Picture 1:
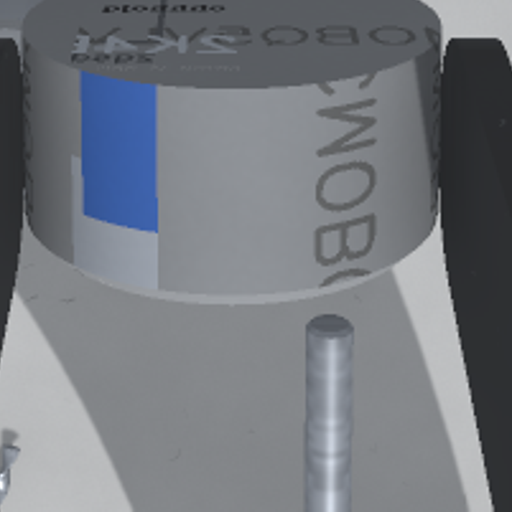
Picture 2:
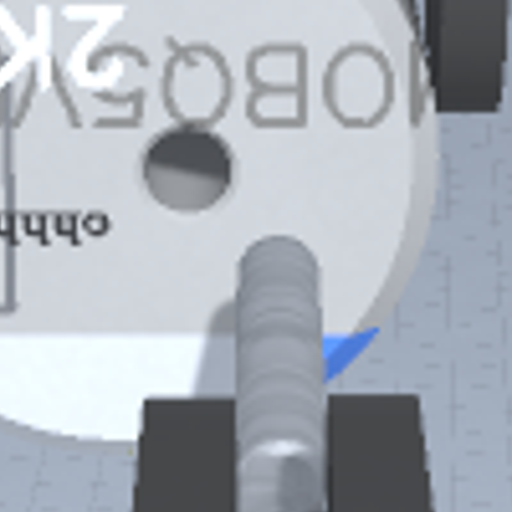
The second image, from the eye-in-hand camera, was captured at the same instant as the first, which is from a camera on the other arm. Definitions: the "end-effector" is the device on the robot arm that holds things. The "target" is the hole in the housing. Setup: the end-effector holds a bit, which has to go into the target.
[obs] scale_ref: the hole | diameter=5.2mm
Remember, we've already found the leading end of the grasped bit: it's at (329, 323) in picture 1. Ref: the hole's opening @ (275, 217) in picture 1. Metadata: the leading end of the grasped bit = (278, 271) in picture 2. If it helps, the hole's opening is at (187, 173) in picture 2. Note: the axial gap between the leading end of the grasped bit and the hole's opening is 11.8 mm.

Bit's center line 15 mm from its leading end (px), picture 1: (328, 464)
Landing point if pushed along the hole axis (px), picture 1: (331, 208)
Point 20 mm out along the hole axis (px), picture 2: (179, 286)
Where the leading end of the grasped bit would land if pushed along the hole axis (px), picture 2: (277, 206)

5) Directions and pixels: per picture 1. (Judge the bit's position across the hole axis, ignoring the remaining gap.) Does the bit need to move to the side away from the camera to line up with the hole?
No

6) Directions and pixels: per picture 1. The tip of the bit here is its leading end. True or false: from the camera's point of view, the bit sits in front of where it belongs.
False
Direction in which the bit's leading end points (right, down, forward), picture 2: [0.00, -0.27, 0.96]
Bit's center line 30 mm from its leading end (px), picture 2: (281, 481)
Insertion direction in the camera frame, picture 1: [0.00, -0.98, -0.18]
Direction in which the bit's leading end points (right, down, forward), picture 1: [0.00, -0.98, -0.18]

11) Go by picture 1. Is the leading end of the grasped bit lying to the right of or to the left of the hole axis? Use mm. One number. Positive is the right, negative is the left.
5.2
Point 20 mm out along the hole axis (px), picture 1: (274, 412)
